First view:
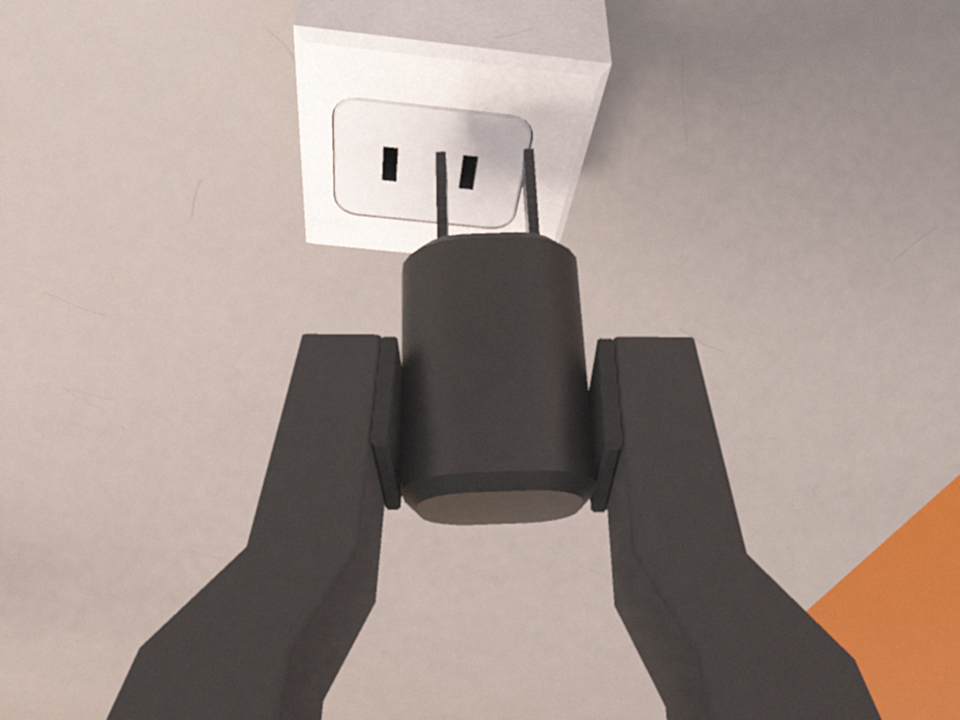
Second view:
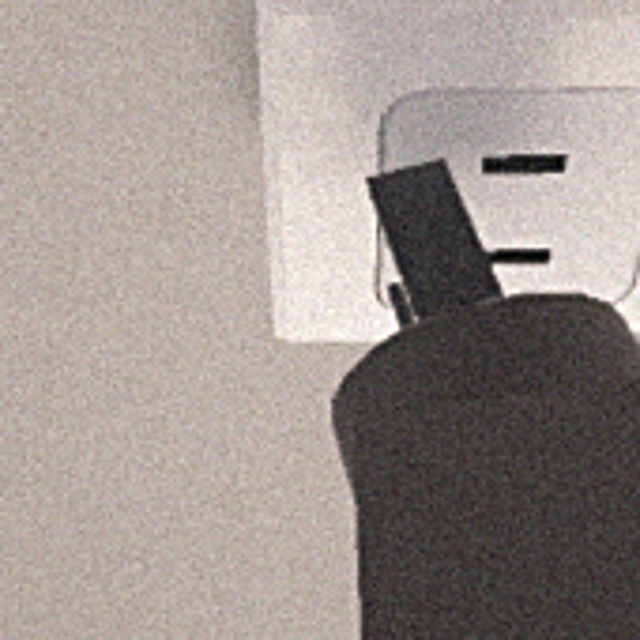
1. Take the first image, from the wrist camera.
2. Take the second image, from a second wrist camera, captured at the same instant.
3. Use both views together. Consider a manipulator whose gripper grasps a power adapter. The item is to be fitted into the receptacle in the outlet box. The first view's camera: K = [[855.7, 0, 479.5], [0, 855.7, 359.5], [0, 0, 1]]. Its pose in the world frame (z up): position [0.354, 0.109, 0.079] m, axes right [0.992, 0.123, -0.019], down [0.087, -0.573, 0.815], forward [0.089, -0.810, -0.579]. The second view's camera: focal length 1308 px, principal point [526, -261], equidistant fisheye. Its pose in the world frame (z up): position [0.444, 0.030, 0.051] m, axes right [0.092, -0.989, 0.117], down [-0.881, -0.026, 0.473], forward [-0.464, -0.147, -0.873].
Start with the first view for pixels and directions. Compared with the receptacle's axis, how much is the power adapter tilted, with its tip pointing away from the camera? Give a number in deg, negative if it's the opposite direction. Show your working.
If it were straight, the power adapter would be seen about 42° from end-on
It's seen about 54° from end-on
Its rear end leans 54 - 42 = 12° away from the camera, so its tip points towards the camera
Answer: -12

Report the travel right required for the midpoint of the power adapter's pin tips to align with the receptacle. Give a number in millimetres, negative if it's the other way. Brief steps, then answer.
Tip at [484, 161], receptacle at [429, 168]
Gap along the axis ≈ 8.2 mm
Pushed straight in, it lands at [485, 124]
Its miss has a component of 53.9 px right
Scale that way ≈ 6.36 px/mm
Offset = 53.9 / 6.36 = 8.5 mm
Answer: -8.5

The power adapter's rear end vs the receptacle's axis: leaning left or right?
right

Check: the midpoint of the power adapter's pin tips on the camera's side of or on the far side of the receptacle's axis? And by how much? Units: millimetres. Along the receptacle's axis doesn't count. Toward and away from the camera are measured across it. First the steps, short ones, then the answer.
The first view: tip at [484, 161], receptacle at [429, 168]
The second view: tip at [413, 227], receptacle at [517, 212]
Let g be the gap along the axis, d the offset away from the first view's camera, and s the offset to the right in the first view
s ≈ 8.5 mm
In the first view it looks -1.8 mm out along the axis: 0.67 g + 0.74 d - 0.03 s = -1.8
In the second view it looks -8.4 mm across the axis (right is positive): 0.99 d + 0.12 s = -8.4
Solving: g = 8.2 mm, d = -9.5 mm
Answer: 9.5 mm to the camera's side

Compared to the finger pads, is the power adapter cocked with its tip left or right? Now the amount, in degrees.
3 degrees left

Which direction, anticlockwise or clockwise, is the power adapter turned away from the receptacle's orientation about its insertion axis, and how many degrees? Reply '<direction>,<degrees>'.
anticlockwise,8

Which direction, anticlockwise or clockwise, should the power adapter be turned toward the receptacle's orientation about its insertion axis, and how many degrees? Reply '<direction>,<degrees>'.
clockwise,8
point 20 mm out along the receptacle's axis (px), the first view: [422, 261]
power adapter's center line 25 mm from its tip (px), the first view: [491, 313]
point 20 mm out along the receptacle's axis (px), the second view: [546, 397]
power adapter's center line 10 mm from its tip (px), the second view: [449, 317]
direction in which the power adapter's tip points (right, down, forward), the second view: [-0.32, -0.40, 0.86]
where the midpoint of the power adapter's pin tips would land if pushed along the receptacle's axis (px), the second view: [408, 153]

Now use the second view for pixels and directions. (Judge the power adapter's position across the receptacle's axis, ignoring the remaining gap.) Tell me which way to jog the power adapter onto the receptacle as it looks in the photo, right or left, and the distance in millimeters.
Right, 8.8 millimeters

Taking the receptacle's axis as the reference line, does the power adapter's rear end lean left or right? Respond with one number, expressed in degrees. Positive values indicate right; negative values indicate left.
12

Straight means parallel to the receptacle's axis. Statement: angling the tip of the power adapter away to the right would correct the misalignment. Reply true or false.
true

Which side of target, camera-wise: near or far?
Near.

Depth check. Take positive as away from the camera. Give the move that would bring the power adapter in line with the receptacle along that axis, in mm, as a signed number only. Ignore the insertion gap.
+9.2
